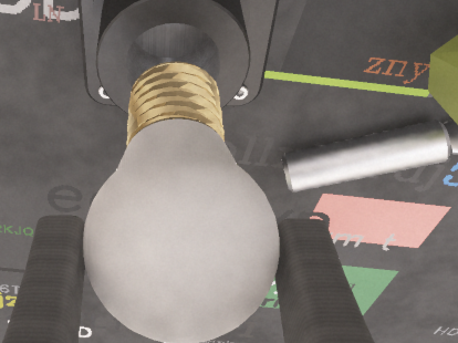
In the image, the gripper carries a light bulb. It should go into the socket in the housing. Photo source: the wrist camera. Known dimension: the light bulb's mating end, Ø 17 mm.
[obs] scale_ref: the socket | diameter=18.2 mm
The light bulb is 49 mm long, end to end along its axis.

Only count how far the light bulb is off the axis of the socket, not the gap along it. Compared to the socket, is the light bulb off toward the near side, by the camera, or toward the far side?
Toward the far side, 3.6 mm.

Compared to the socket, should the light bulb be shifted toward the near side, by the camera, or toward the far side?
Toward the near side, 3.6 mm.
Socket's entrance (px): (172, 66)
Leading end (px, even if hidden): (173, 97)
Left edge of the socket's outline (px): (125, 69)
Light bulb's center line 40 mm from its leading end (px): (180, 272)
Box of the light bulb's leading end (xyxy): [133, 62, 214, 128]
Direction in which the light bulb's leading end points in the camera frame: [0.04, -0.72, 0.69]
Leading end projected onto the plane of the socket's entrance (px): (173, 82)
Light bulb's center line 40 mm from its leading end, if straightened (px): (180, 272)
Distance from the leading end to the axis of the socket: 0.0036 m
